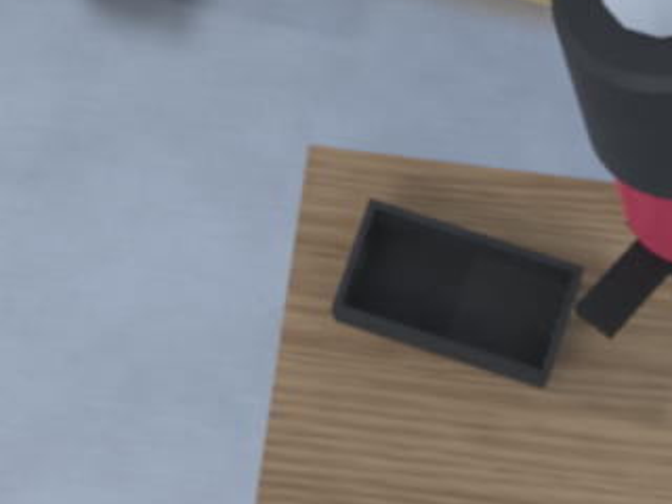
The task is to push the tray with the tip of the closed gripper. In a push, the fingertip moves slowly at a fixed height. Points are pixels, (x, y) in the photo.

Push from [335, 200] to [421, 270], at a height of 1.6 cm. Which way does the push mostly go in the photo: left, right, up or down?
right

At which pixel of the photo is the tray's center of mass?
[457, 296]

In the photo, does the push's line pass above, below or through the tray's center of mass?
Through it

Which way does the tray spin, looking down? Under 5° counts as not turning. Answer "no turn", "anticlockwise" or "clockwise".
no turn
